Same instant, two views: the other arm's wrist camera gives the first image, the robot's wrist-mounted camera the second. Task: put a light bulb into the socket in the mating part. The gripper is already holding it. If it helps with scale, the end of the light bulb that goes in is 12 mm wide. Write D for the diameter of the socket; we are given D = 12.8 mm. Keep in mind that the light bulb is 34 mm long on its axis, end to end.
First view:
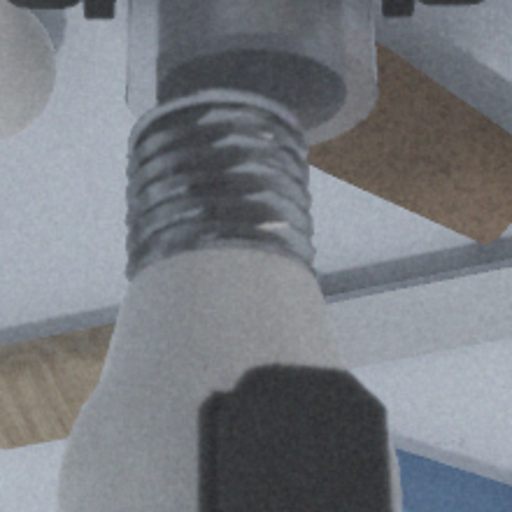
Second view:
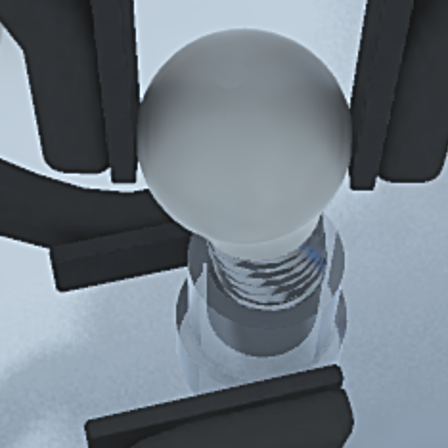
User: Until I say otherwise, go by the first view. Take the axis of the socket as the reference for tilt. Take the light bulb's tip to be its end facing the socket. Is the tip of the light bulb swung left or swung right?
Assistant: It's swung left.

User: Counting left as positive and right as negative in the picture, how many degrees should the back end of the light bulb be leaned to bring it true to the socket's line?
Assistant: 2°

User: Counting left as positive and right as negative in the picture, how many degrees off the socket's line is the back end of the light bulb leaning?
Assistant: -2°

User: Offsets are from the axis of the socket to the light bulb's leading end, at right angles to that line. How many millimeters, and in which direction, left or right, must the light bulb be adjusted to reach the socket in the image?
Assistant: 2.4 mm, right

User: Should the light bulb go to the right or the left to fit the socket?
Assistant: It should go to the right.

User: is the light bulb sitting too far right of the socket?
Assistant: no

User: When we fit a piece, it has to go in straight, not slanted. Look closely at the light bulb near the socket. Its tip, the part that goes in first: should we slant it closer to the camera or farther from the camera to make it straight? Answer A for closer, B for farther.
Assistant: A
